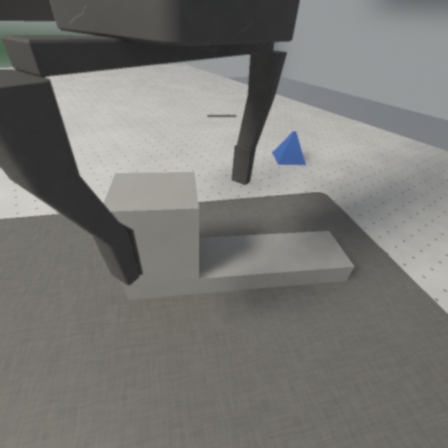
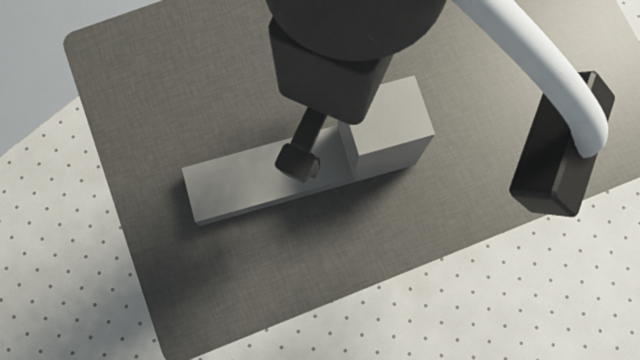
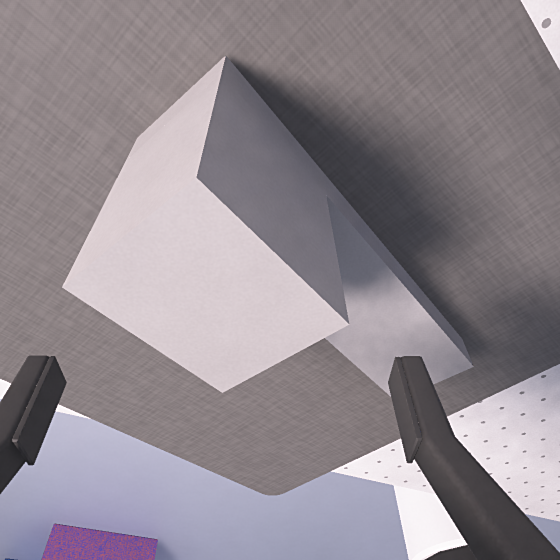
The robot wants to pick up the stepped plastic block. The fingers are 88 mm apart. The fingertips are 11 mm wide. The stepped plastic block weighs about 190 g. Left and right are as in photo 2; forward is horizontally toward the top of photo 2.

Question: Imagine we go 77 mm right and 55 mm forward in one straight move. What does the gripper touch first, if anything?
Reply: The stepped plastic block
